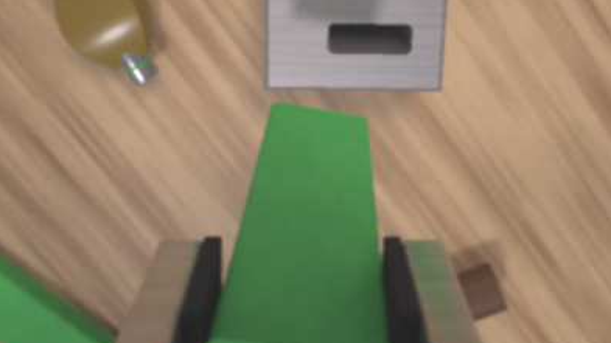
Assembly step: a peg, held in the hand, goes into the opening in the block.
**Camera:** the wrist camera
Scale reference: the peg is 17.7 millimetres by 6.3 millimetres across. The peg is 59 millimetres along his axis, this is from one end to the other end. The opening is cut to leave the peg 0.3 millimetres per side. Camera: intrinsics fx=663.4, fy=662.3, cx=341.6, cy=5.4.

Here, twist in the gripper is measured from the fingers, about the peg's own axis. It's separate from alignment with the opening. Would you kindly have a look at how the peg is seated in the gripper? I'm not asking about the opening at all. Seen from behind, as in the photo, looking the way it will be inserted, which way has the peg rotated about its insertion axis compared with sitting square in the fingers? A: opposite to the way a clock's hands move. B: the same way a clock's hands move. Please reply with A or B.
B
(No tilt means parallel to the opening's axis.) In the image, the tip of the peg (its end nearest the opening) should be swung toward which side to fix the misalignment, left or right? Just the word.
left
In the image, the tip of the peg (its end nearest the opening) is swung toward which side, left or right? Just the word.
right
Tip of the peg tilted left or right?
Right
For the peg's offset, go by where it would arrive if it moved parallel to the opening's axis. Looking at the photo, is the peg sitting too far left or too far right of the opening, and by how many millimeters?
Too far left, 13.0 mm
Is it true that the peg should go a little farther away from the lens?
No
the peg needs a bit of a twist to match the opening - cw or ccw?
ccw
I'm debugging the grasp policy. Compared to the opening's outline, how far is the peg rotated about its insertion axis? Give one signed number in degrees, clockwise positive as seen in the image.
8.8°
